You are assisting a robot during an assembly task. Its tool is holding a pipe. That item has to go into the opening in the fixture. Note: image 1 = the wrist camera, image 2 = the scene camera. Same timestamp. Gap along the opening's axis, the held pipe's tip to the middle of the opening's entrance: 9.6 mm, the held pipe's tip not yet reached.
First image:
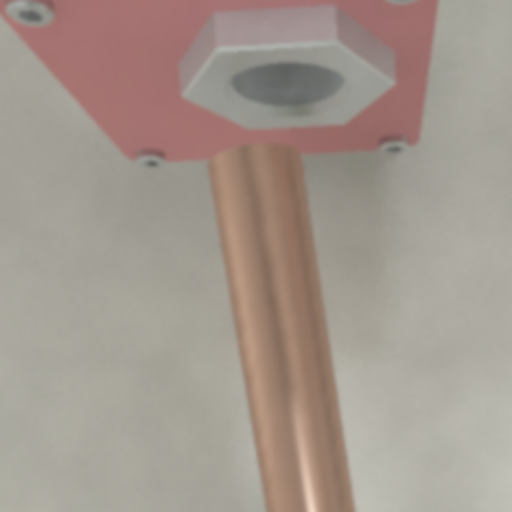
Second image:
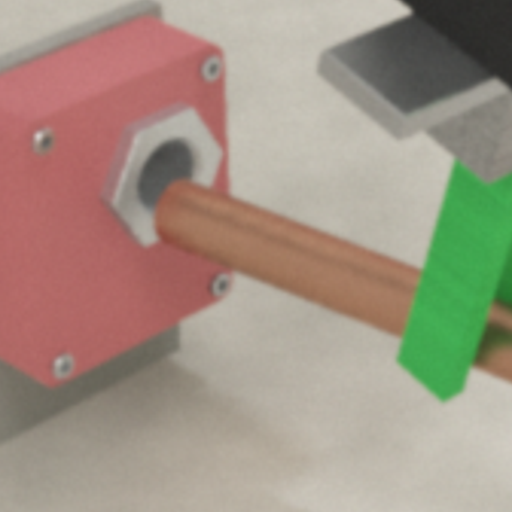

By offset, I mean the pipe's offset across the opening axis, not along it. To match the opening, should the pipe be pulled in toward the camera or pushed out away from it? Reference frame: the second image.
Pushed out
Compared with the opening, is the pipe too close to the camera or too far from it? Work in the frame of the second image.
Too close
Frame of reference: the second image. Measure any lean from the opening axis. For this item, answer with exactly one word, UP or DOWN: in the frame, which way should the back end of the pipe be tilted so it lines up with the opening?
DOWN
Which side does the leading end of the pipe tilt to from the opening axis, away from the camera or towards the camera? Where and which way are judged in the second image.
towards
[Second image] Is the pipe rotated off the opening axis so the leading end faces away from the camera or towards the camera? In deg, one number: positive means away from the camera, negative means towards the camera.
-4.3
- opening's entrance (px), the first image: [288, 92]
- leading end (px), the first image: [254, 161]
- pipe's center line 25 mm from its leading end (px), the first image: [278, 312]
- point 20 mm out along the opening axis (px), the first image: [296, 220]
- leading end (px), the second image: [177, 211]
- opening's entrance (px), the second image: [169, 178]
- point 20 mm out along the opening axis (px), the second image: [227, 206]
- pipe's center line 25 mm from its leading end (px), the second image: [258, 243]
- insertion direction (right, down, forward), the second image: [-0.74, -0.36, 0.58]
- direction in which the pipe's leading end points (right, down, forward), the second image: [-0.80, -0.32, 0.51]
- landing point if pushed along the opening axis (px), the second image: [149, 197]
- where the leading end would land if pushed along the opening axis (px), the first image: [250, 100]
